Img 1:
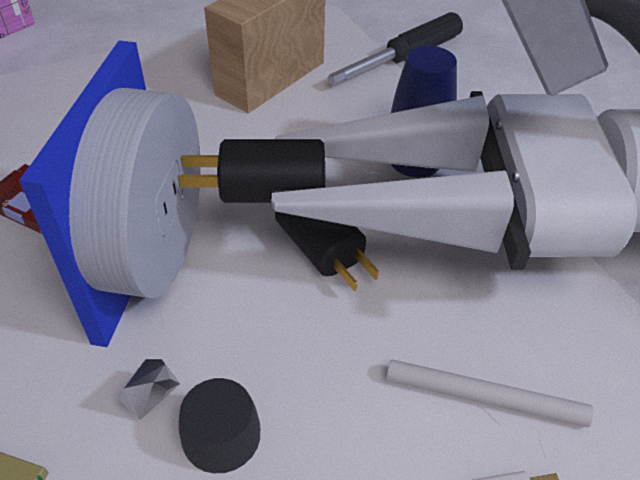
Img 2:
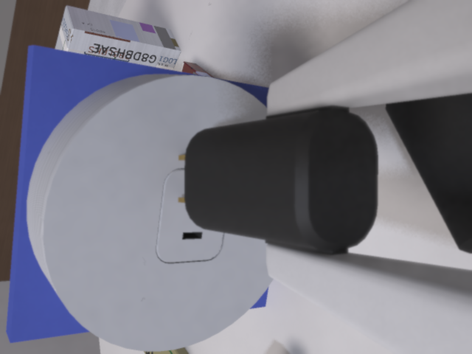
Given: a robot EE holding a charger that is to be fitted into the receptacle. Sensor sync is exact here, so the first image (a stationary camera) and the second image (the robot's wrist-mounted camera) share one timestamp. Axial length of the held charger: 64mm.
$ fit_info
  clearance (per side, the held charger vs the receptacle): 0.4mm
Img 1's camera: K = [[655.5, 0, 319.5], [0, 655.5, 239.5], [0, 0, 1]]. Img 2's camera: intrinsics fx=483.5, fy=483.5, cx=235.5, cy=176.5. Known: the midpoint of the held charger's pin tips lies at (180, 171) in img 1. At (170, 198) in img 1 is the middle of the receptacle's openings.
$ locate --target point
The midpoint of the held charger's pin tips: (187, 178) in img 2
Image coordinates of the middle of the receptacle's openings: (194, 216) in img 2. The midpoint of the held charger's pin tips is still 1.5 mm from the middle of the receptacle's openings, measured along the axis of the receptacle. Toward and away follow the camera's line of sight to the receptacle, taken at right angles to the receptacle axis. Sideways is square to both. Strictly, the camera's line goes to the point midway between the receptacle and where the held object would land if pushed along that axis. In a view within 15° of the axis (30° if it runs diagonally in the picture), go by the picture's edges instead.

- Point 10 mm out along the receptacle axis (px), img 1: (192, 201)
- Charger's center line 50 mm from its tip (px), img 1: (292, 170)
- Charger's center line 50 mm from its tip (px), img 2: (296, 179)
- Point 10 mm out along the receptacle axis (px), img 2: (210, 224)
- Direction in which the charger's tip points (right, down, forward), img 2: [-0.57, 0.00, 0.82]
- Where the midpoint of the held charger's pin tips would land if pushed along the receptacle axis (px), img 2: (184, 177)
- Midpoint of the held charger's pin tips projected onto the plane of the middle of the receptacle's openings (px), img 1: (176, 170)

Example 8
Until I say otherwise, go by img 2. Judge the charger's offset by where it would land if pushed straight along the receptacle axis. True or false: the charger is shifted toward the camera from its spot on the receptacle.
True

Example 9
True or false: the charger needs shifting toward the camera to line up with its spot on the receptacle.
False

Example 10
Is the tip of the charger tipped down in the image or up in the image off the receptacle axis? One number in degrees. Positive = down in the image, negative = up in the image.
10

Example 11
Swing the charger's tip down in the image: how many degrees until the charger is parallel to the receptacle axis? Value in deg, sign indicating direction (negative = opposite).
-10

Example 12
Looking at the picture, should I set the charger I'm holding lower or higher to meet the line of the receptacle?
lower

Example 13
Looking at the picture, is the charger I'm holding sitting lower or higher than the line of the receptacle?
higher

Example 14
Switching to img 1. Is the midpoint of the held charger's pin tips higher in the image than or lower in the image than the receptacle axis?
Higher
